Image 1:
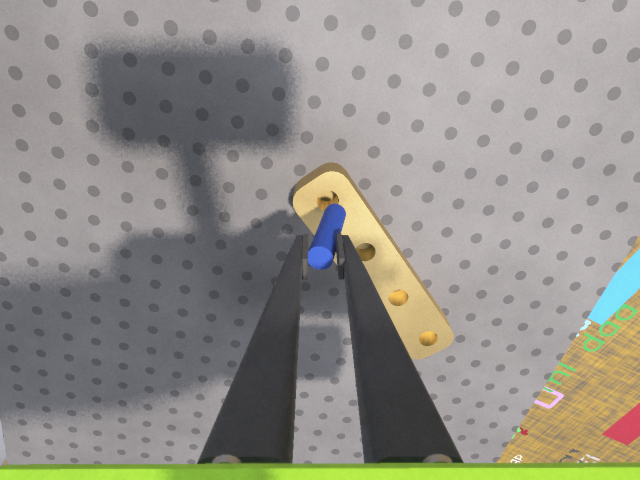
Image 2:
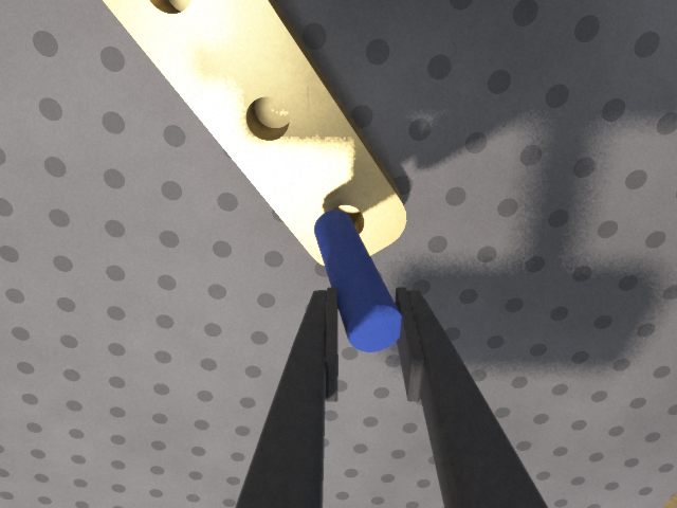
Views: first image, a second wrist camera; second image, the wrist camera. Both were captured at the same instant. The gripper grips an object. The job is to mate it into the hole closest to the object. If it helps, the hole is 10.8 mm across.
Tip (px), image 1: [335, 213]
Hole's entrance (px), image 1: [327, 200]
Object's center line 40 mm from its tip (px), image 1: [320, 255]
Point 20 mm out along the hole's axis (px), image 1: [328, 217]
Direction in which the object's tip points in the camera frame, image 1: [0.18, -0.45, 0.88]
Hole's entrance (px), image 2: [345, 223]
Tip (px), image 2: [333, 228]
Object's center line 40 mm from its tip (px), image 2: [372, 321]
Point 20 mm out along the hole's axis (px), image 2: [346, 258]
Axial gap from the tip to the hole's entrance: 9.2 mm
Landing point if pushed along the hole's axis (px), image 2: [333, 213]
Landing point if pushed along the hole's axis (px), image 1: [334, 206]

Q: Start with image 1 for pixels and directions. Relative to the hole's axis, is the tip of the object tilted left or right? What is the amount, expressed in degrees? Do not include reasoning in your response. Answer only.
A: Right, 10°

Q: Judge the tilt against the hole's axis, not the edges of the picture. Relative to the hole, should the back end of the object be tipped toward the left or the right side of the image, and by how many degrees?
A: Toward the right side, 10 degrees

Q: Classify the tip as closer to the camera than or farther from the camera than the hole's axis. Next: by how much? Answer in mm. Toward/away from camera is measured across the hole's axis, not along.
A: Farther, 3.1 mm

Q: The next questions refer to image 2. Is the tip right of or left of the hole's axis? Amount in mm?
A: Left, 3.2 mm
